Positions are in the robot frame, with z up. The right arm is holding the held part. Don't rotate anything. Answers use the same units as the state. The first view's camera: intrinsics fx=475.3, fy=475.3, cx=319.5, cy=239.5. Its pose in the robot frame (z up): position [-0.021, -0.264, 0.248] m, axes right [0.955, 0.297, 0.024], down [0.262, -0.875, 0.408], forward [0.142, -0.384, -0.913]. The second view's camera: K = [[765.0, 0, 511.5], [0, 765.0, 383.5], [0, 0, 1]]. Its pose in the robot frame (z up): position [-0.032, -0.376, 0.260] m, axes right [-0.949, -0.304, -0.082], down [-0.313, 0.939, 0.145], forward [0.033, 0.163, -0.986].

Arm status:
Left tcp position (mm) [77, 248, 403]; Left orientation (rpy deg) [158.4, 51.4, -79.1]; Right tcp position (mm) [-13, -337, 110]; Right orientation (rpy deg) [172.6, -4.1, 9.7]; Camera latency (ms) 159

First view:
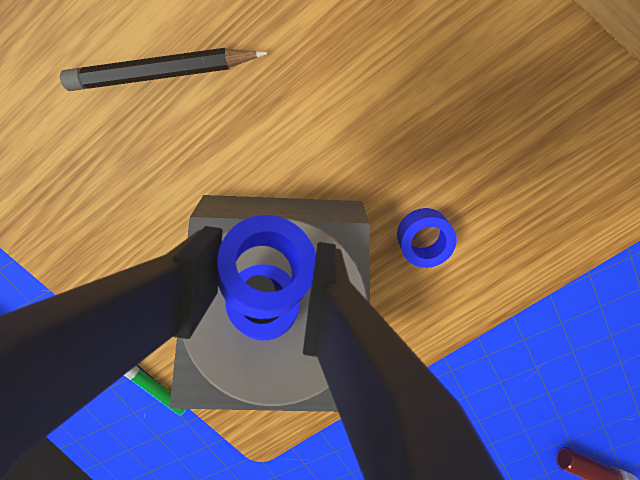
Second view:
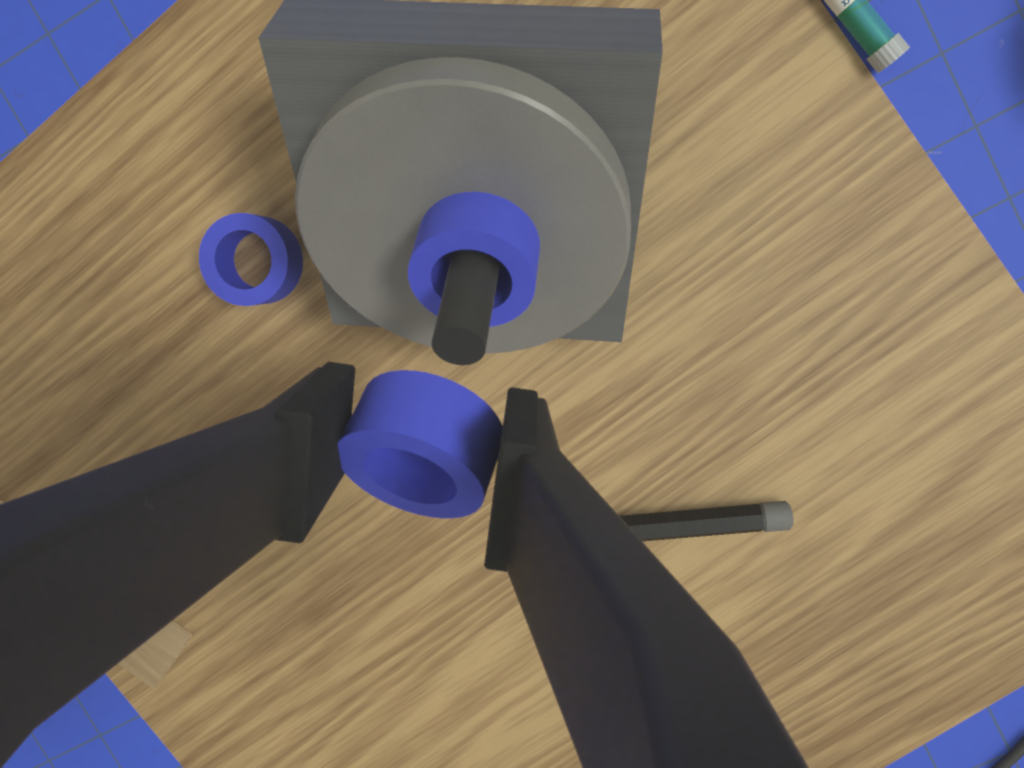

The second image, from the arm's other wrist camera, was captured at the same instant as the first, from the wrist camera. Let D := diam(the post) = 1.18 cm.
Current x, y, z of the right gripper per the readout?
[-13, -337, 110]

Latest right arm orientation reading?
[172.6, -4.1, 9.7]

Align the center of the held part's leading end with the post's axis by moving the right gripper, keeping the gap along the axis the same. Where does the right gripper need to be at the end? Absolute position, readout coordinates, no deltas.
[-15, -340, 112]
